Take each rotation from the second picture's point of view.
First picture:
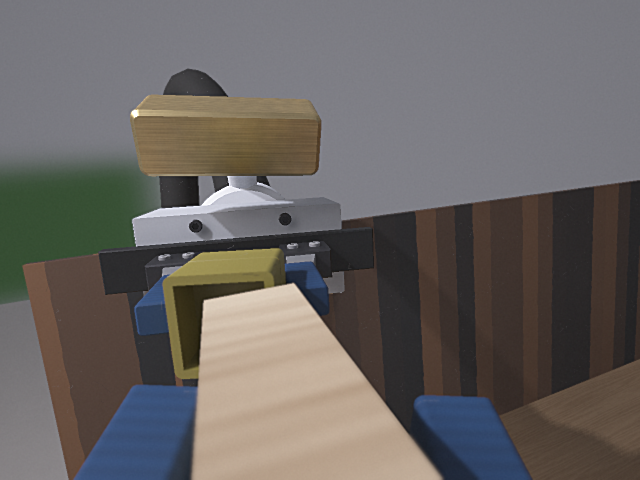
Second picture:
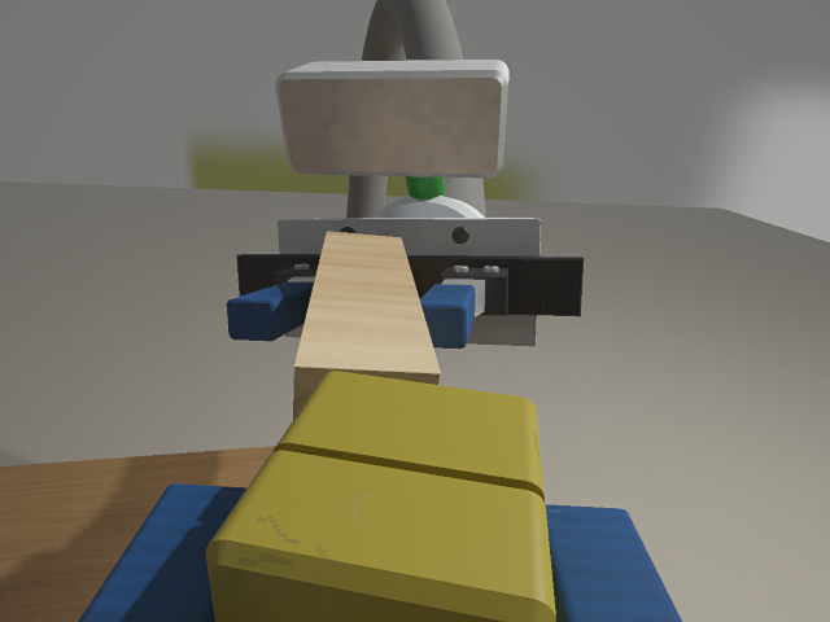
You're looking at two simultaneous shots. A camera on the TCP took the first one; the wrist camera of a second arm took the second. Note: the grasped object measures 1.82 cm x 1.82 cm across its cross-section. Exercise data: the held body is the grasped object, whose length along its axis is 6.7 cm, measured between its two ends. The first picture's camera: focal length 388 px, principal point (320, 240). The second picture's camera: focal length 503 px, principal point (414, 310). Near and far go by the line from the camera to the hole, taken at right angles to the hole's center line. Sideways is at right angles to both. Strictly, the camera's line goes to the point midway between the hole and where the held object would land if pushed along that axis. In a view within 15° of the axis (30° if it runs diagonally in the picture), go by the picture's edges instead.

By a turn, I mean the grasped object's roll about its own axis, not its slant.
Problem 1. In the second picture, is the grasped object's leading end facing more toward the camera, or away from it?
toward

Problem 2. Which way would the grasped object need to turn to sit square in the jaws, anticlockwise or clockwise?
anticlockwise

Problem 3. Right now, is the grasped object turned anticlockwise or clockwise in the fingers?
clockwise
